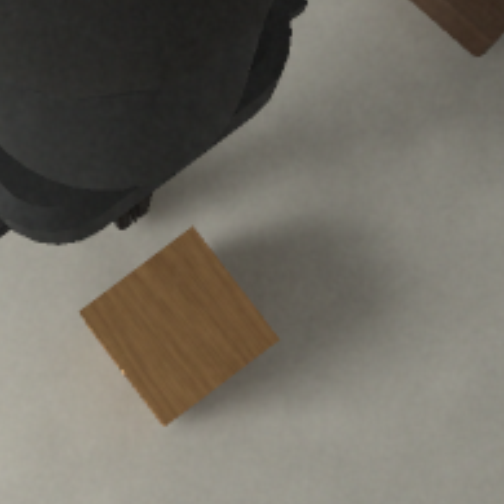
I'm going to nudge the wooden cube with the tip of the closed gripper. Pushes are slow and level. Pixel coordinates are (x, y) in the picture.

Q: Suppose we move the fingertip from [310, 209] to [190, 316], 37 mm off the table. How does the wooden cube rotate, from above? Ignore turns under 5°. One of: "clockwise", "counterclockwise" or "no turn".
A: no turn
